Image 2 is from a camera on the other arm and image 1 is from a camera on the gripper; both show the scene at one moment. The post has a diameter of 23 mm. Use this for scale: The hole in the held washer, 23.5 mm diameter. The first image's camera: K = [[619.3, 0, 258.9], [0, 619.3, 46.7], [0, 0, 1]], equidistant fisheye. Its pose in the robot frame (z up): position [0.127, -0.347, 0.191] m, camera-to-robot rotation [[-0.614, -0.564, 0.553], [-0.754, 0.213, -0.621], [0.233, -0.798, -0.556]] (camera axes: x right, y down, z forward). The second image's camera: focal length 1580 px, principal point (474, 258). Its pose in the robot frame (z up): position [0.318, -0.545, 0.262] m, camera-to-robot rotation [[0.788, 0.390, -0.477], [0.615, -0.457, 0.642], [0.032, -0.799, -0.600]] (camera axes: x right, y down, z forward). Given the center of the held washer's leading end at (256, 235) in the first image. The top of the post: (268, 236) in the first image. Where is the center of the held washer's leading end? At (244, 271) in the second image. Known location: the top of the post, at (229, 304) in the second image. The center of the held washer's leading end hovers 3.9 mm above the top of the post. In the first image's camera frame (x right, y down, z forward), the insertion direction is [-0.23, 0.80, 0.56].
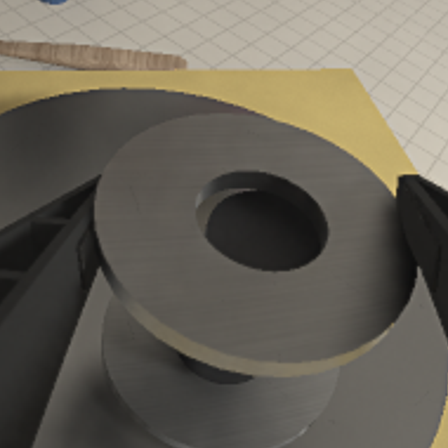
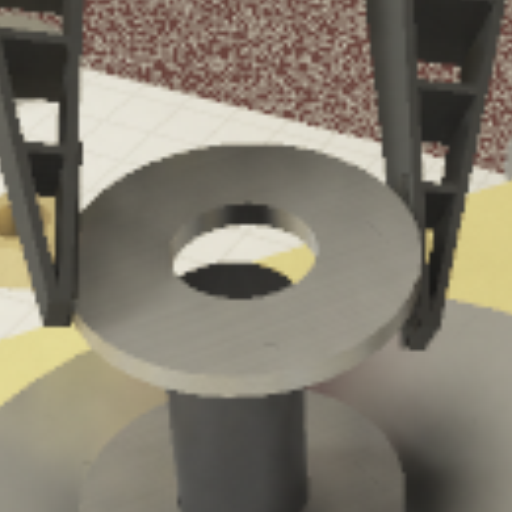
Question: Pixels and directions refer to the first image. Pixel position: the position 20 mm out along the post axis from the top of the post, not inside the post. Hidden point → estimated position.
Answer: (297, 163)

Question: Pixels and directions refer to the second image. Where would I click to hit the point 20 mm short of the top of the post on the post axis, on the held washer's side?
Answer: (221, 202)

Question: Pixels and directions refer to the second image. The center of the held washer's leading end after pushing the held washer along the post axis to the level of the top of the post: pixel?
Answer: (246, 290)

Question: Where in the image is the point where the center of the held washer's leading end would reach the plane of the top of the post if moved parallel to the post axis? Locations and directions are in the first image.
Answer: (251, 247)

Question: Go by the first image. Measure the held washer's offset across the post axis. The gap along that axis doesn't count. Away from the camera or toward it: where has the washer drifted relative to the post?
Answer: Toward it

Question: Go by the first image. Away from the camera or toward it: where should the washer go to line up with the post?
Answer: Away from it

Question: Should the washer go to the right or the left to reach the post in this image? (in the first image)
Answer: The right

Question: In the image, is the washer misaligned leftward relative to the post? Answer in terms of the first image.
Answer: Yes

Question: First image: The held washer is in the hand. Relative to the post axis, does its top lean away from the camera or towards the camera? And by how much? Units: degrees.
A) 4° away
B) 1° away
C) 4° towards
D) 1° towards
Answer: A
